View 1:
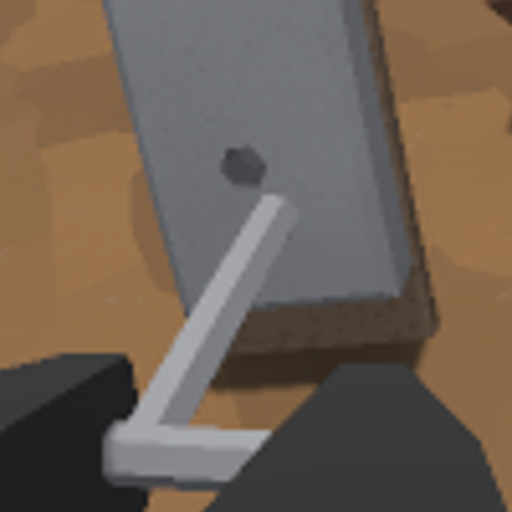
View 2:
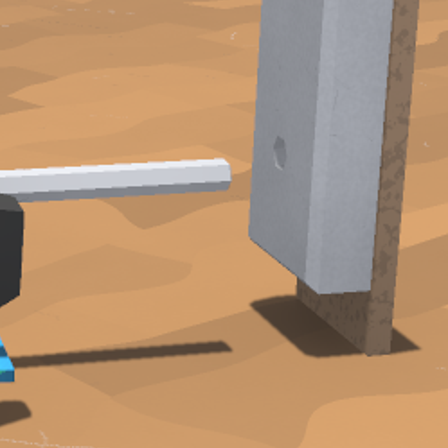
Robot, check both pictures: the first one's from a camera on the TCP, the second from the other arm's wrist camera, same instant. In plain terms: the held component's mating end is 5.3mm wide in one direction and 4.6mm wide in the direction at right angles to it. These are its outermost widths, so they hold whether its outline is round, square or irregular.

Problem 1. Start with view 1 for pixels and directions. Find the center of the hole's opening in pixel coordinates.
[243, 168]
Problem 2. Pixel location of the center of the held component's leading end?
[277, 213]
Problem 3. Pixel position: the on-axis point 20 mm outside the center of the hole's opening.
[194, 241]
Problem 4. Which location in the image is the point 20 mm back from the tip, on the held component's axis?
[227, 300]
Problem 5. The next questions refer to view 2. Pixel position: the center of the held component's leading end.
[227, 174]
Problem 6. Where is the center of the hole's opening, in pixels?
[280, 153]
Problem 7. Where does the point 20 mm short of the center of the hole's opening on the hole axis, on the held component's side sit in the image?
[166, 158]
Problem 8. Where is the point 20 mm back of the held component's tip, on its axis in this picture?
[109, 181]
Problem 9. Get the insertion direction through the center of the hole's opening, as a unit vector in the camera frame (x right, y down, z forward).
[0.96, -0.06, 0.27]
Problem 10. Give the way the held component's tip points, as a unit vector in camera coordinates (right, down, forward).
[0.96, -0.07, 0.27]
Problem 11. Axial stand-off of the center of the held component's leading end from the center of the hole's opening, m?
0.012 m
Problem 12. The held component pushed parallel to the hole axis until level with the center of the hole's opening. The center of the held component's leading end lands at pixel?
[296, 170]
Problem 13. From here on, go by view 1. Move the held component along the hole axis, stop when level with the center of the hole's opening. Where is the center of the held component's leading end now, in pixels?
[302, 170]
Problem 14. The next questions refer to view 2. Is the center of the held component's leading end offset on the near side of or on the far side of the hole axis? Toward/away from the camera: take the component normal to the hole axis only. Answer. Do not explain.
Near side
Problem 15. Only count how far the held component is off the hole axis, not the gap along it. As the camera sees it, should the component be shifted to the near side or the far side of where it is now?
the far side
